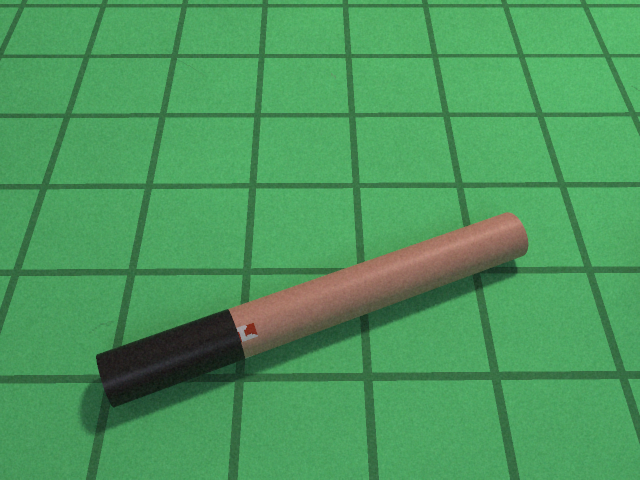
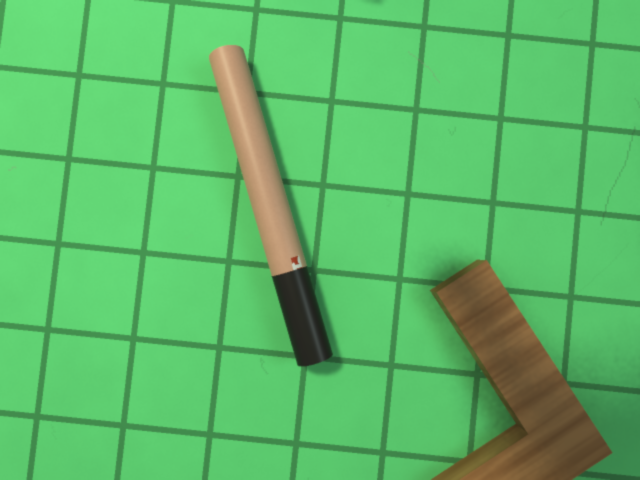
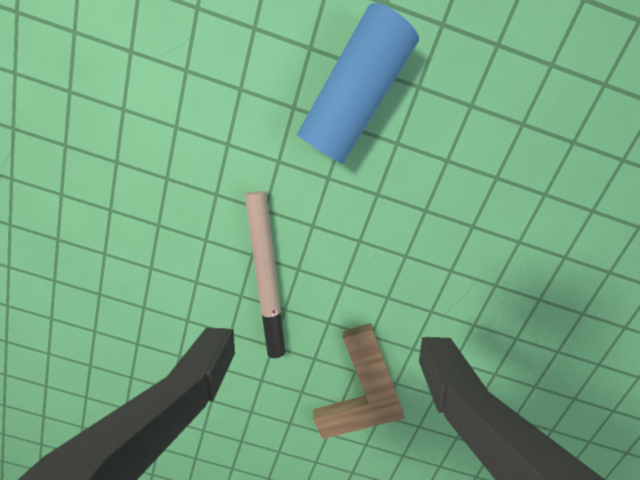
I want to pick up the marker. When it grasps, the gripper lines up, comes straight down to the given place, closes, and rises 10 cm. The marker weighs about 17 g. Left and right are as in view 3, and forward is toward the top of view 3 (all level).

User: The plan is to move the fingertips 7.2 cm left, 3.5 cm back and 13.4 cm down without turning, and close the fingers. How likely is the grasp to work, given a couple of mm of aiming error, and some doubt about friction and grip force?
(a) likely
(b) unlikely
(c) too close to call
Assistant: a

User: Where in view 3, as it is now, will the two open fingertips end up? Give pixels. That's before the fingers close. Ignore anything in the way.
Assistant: [198, 280] and [286, 283]

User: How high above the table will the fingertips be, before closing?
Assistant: 0.5 cm
